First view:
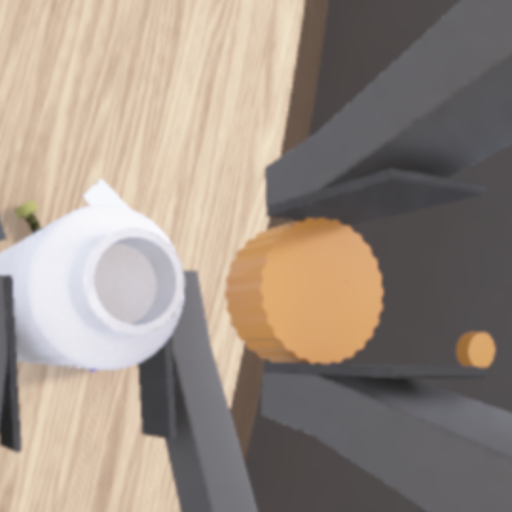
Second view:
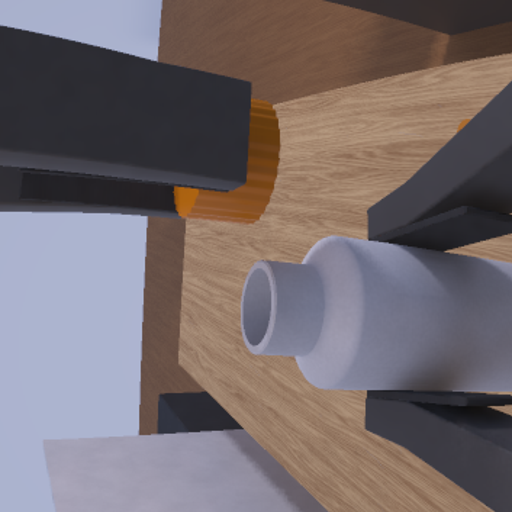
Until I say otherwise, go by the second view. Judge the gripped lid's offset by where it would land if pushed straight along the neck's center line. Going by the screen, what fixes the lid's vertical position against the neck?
Bring it lower
